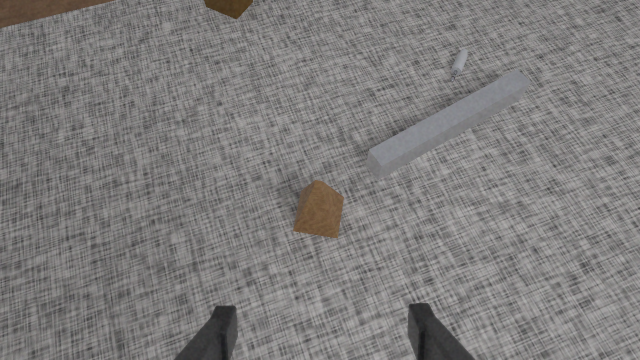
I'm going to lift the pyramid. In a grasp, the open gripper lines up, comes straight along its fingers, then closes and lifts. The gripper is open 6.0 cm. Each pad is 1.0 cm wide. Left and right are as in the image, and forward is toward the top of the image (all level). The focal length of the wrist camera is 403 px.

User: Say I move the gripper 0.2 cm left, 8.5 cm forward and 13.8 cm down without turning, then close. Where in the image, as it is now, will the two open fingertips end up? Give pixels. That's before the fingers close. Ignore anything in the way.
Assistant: [279, 227] and [359, 226]

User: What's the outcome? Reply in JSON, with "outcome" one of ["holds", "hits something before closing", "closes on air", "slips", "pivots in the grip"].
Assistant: {"outcome": "slips"}
